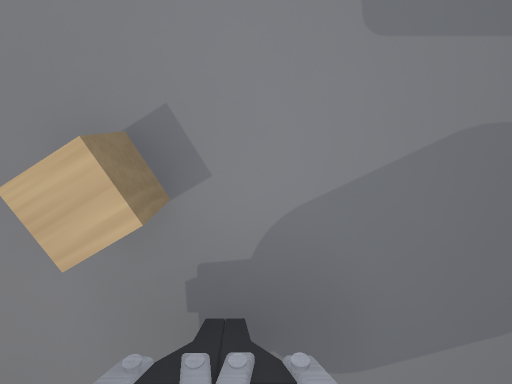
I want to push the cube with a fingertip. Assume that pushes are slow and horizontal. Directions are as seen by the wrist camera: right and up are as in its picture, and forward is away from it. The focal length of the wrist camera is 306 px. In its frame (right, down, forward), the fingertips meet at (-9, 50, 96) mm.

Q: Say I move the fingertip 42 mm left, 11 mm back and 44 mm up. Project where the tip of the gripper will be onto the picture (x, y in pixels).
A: (72, 212)

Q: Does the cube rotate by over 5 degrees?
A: Yes
